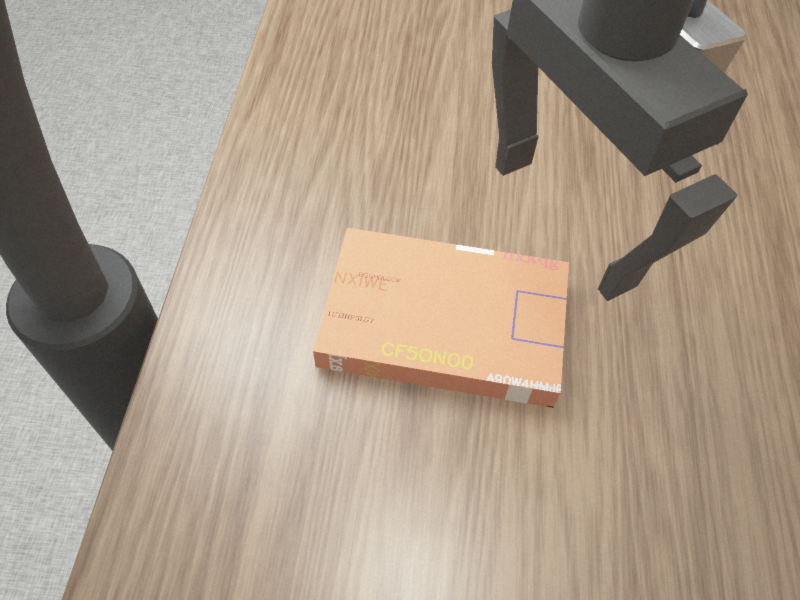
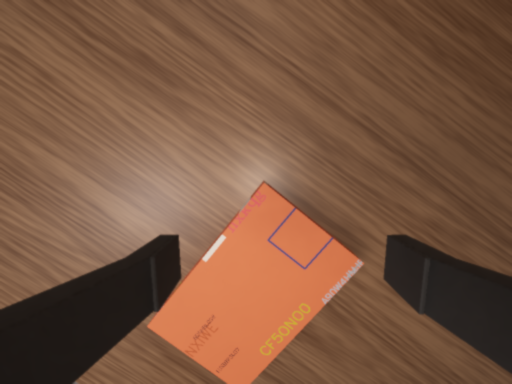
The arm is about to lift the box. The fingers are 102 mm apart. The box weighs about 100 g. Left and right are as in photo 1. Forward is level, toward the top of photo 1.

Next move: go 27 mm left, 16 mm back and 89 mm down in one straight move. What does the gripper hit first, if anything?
The box
